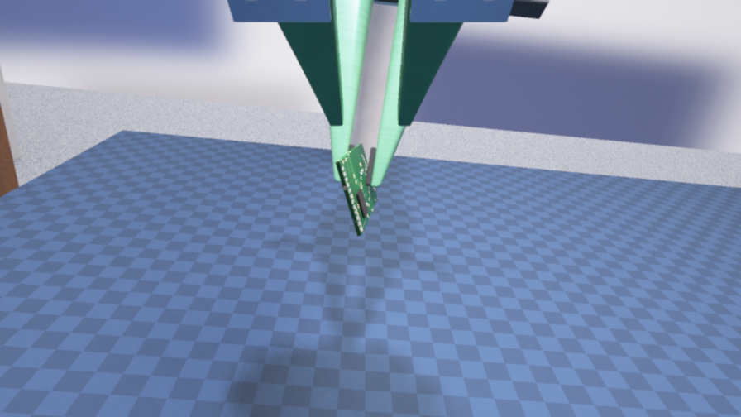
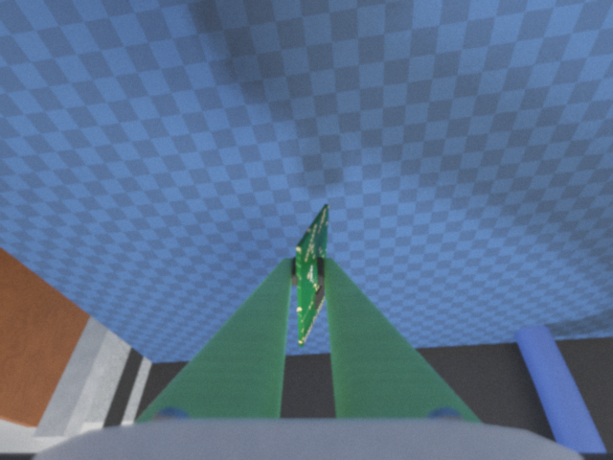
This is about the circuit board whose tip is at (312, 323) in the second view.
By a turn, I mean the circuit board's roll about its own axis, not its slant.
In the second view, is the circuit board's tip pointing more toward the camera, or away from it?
away

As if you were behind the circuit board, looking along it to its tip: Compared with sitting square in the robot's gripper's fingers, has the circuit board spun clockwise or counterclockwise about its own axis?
clockwise

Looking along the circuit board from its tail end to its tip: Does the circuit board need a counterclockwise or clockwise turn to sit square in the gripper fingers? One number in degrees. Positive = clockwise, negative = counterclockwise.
-23

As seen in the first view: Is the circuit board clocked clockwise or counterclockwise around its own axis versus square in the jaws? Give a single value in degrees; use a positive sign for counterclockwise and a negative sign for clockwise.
23
